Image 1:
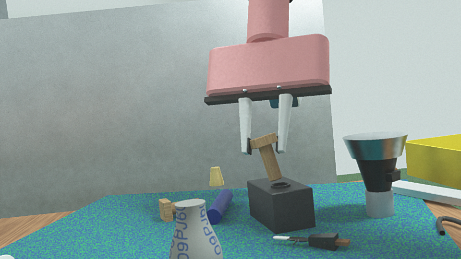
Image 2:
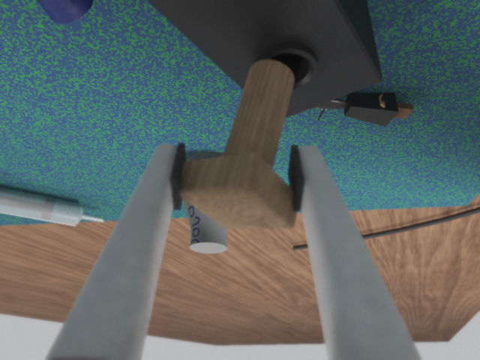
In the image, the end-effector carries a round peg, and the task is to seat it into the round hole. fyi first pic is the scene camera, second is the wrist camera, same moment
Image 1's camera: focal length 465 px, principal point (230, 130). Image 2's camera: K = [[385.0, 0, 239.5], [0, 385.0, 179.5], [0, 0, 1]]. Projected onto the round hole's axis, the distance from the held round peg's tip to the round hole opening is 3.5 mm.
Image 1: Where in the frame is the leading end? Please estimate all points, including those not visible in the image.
(276, 179)

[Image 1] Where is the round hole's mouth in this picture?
(280, 184)

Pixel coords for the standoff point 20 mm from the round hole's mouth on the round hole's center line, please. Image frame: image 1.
(278, 162)

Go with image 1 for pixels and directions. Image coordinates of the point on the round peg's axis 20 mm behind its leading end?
(269, 159)

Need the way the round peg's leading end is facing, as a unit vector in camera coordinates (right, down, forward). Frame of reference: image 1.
[0.32, 0.95, -0.01]

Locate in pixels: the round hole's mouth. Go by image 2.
(286, 72)

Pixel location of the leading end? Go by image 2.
(272, 73)

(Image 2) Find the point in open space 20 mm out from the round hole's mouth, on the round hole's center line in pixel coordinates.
(289, 130)

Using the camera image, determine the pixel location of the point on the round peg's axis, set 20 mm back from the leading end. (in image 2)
(256, 132)

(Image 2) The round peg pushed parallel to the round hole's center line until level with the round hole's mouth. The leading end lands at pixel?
(272, 64)

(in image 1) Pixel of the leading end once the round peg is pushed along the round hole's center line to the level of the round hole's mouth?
(276, 183)

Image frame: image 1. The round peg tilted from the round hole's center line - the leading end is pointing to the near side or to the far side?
near side

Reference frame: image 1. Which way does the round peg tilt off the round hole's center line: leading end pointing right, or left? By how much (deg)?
13° right

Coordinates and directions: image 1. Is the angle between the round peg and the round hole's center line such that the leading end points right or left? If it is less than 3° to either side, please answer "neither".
right

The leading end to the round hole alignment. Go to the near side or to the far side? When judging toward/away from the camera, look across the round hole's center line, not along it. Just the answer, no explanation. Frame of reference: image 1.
near side

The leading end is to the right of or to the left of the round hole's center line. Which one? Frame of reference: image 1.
left

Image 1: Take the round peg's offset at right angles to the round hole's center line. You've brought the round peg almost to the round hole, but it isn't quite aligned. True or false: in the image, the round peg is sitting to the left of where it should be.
True

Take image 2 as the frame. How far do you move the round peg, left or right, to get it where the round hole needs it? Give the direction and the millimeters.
3.9 mm right
